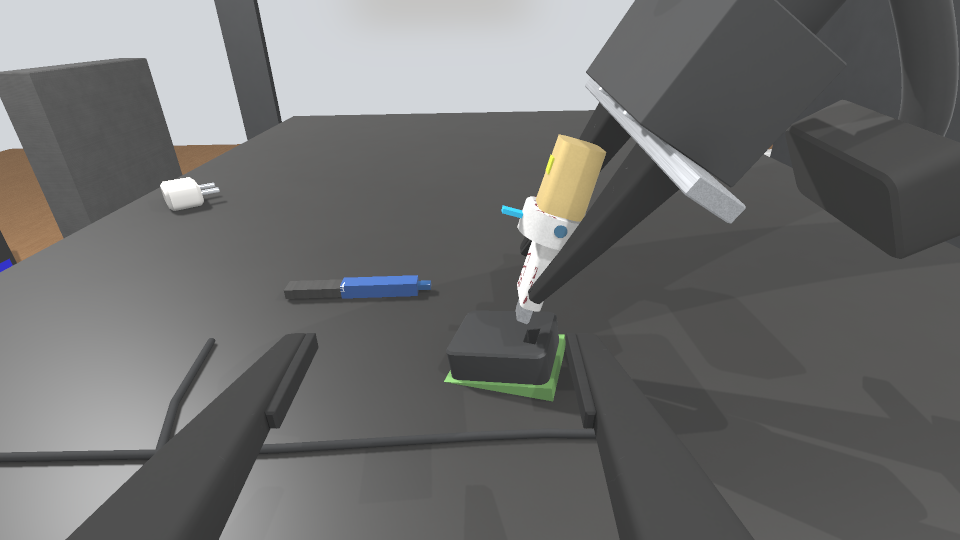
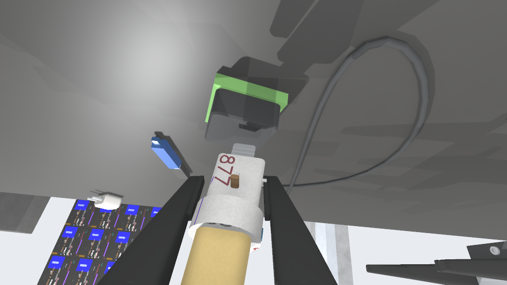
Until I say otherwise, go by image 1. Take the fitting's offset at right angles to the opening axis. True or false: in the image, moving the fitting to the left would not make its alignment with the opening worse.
False

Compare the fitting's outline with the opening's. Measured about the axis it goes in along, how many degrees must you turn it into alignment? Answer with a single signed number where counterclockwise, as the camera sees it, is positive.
-16.6 degrees

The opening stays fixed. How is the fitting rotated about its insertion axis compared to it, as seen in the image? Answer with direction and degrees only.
counterclockwise 16.6 degrees

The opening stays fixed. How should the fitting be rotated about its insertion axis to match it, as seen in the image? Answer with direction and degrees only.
clockwise 16.6 degrees

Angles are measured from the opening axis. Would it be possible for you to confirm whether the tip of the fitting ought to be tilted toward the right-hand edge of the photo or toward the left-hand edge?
It ought to be tilted toward the right-hand edge.

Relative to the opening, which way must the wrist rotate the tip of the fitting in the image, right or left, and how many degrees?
Right, 24.0 degrees
